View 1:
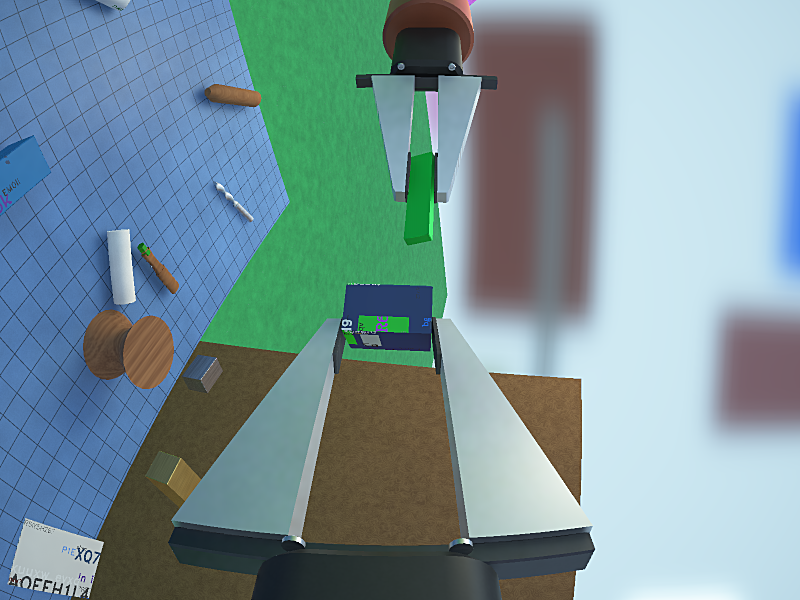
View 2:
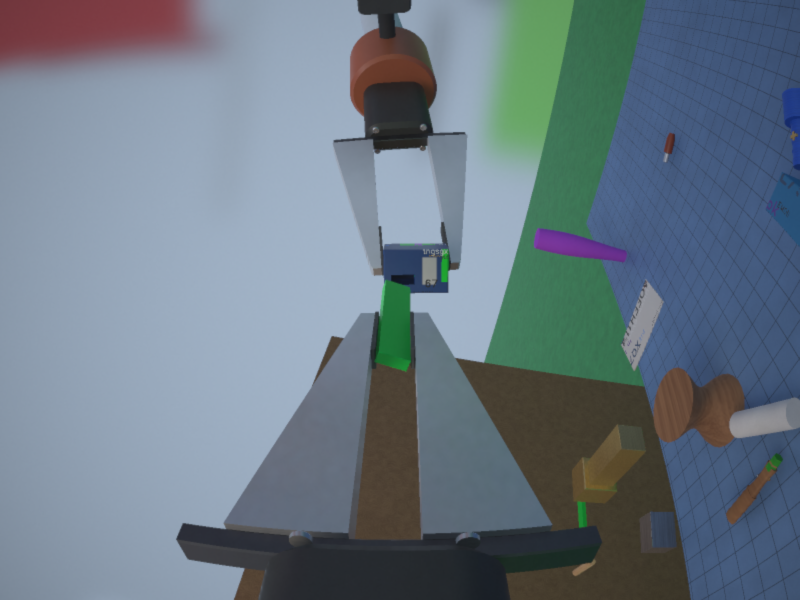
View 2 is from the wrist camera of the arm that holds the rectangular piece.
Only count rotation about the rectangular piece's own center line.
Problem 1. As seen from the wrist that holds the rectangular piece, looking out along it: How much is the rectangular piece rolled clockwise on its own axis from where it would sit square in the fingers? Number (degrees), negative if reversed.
+20

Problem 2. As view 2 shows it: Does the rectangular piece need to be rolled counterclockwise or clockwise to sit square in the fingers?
counterclockwise

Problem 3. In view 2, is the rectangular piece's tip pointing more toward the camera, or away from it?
away

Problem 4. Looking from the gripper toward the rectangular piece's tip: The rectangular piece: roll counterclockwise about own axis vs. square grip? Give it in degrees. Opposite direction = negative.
-20

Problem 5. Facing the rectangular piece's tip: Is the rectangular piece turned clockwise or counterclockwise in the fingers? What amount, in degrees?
20 degrees counterclockwise
